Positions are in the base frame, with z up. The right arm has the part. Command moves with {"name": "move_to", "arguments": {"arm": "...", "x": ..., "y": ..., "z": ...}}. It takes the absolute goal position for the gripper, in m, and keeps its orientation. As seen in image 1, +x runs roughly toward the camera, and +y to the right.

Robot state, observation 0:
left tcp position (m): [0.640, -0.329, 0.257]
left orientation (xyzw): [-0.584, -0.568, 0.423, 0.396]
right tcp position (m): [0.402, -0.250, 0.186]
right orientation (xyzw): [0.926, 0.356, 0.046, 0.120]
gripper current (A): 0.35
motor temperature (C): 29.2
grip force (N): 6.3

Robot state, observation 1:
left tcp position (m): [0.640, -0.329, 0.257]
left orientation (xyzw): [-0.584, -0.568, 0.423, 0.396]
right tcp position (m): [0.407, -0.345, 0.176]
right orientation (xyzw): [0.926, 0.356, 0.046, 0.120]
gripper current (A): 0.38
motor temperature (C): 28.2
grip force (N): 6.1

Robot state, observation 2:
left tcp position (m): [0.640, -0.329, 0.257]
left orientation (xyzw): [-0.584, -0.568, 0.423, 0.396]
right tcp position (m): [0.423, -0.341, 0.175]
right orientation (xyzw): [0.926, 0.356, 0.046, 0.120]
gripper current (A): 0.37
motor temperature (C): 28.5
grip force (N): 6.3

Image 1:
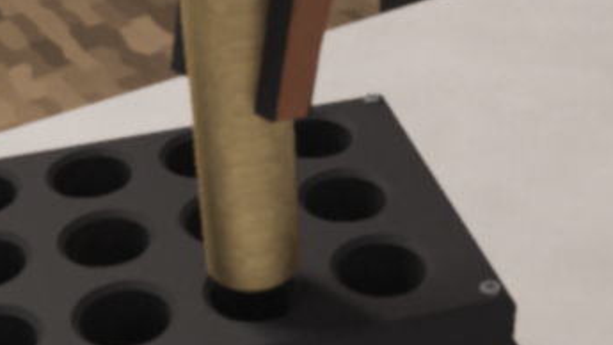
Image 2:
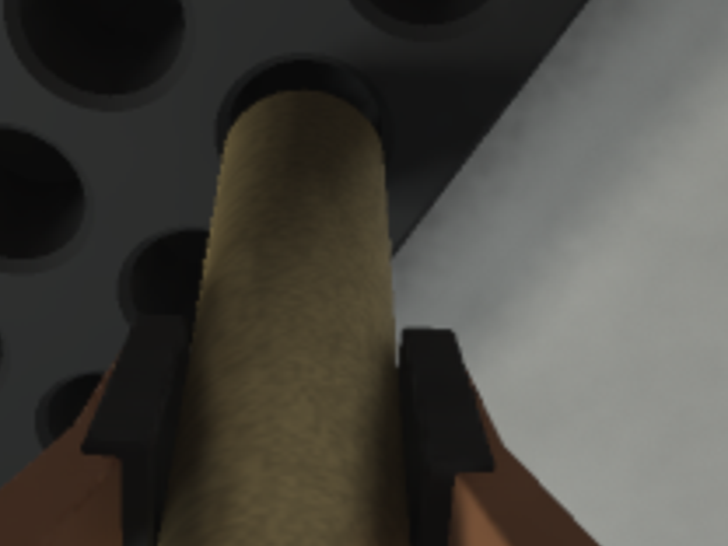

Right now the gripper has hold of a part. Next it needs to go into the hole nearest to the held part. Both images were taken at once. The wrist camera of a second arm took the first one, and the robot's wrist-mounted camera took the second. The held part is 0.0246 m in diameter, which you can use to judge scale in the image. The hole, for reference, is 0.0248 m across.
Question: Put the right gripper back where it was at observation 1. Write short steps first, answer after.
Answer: Now at [0.423, -0.341, 0.175]
Move by [-0.016, -0.004, 0.001]
x: 0.423 - 0.016 = 0.407
y: -0.341 - 0.004 = -0.345
z: 0.175 + 0.001 = 0.176
So: {"name": "move_to", "arguments": {"arm": "right", "x": 0.407, "y": -0.345, "z": 0.176}}
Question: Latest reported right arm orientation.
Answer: [0.926, 0.356, 0.046, 0.120]
